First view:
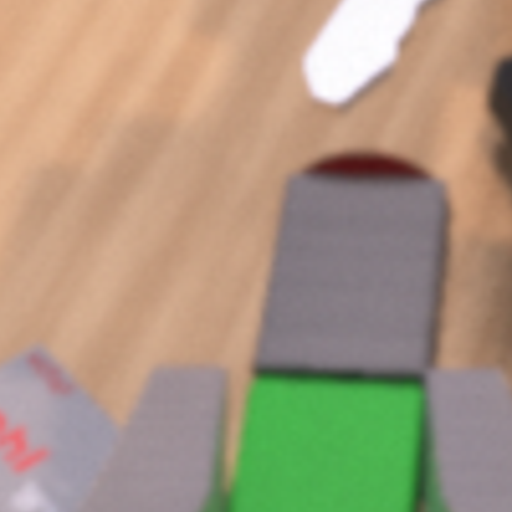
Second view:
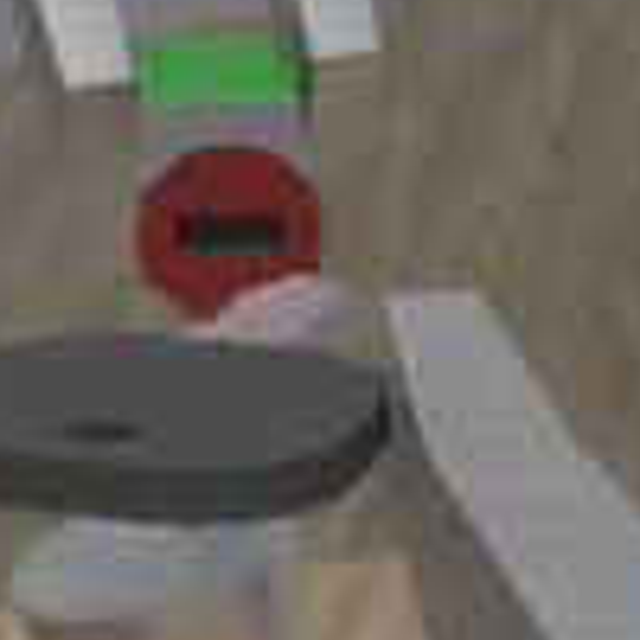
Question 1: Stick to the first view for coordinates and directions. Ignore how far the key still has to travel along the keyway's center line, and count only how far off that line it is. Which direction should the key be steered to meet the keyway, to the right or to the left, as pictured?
It should be steered to the right.
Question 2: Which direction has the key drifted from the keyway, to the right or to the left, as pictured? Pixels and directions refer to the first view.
It has drifted to the left.
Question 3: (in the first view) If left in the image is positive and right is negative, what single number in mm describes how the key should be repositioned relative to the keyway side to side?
-4.5 mm
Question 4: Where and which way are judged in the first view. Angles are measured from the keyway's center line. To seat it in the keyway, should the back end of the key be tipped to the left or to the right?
left
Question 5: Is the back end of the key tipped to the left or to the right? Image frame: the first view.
right
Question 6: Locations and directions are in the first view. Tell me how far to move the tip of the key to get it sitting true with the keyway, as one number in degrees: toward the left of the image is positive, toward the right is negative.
-19°
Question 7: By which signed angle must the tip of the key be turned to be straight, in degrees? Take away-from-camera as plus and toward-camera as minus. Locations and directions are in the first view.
-9°
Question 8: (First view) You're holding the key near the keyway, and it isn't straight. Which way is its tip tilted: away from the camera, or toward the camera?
away
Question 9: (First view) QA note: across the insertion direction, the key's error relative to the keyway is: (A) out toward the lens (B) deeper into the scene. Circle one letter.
B
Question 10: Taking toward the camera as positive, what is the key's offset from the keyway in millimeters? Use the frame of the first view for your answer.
-0.8 mm
